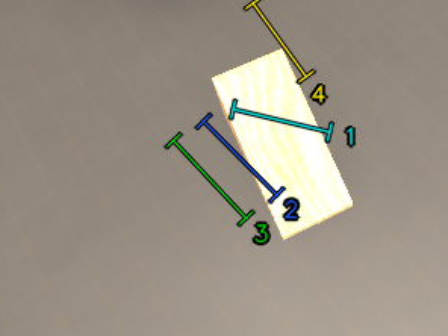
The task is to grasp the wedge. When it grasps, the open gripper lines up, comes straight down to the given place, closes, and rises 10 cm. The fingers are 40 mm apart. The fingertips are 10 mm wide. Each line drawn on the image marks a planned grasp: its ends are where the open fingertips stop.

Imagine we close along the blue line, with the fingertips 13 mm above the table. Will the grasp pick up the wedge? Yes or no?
No
